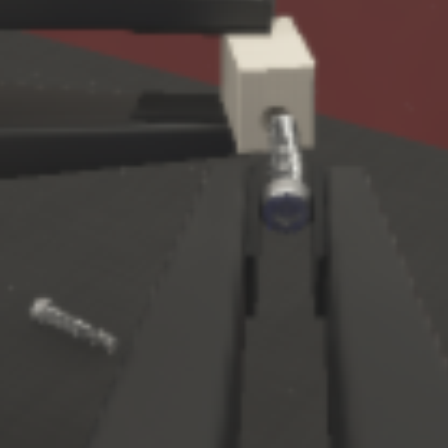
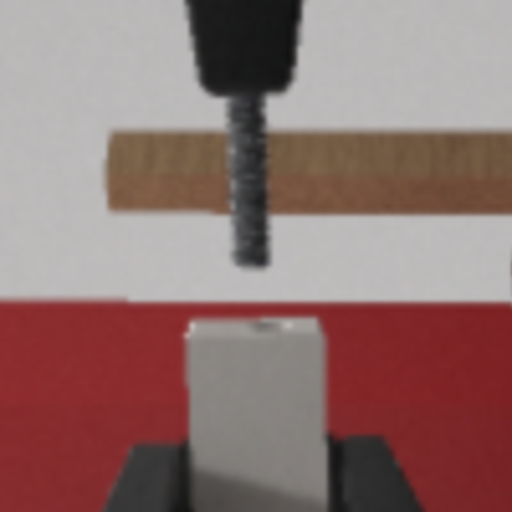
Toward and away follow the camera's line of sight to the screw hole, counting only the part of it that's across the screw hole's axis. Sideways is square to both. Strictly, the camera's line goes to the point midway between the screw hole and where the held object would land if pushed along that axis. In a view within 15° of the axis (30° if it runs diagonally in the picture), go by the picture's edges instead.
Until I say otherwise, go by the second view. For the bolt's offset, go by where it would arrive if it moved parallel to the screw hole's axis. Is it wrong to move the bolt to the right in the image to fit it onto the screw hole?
No
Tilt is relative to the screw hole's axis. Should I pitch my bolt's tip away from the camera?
No.
